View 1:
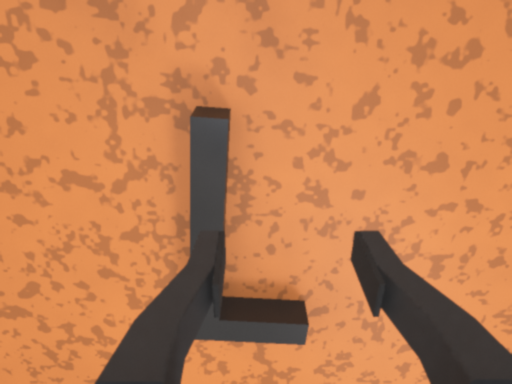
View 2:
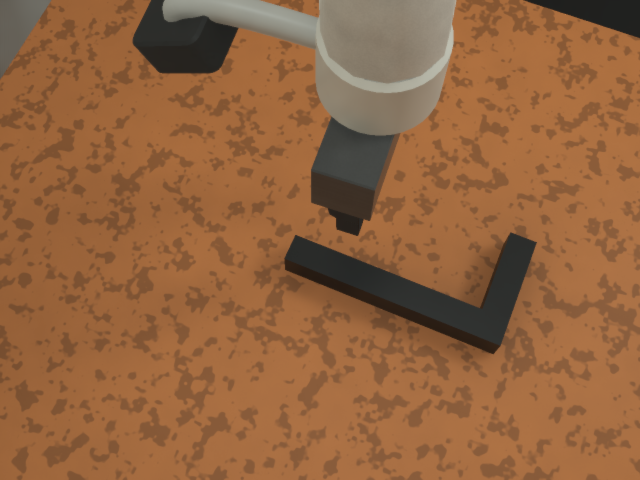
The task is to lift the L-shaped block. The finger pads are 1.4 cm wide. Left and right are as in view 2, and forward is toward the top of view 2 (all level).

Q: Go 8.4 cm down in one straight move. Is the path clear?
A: No.
